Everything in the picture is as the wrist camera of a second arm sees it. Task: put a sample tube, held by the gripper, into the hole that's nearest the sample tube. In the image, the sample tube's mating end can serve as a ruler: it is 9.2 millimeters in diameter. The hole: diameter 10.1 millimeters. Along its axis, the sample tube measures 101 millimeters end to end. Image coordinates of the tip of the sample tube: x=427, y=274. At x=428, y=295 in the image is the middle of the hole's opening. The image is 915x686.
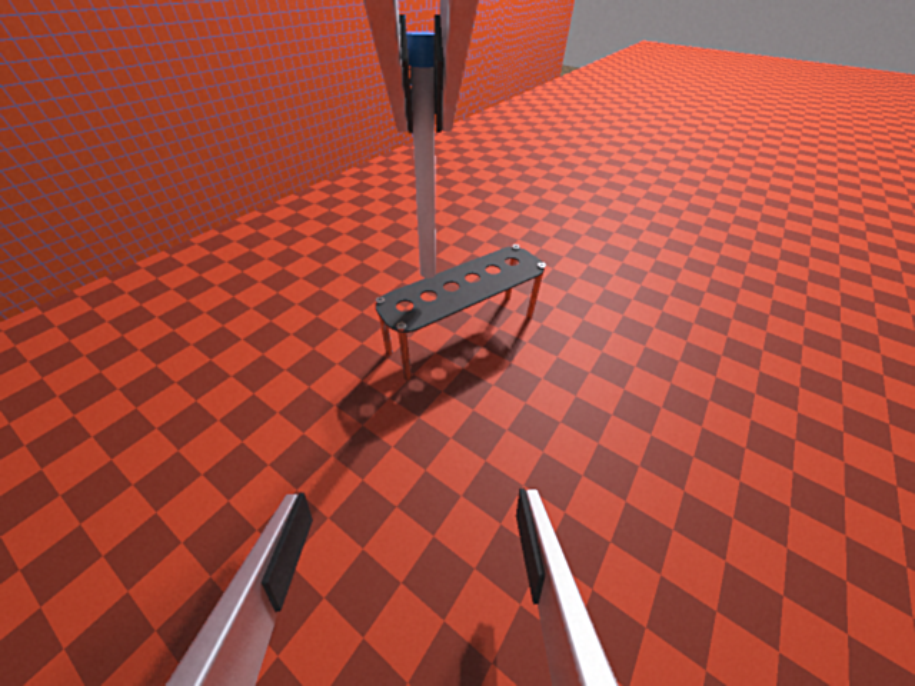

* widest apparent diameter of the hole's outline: 17 px
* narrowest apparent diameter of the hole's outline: 11 px
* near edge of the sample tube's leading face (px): x=428, y=278
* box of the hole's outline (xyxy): [420, 290, 437, 300]
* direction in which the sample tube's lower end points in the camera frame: [-0.03, 0.70, 0.71]
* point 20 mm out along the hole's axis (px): x=427, y=267
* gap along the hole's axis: 15 mm
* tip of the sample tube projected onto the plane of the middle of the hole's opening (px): x=428, y=295
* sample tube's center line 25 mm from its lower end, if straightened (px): x=426, y=233
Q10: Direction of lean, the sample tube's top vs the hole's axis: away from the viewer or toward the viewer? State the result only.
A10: away
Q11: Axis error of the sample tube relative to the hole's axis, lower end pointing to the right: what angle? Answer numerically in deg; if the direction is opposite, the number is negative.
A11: -1
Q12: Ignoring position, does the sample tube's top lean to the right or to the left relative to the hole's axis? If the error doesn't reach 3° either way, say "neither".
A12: neither
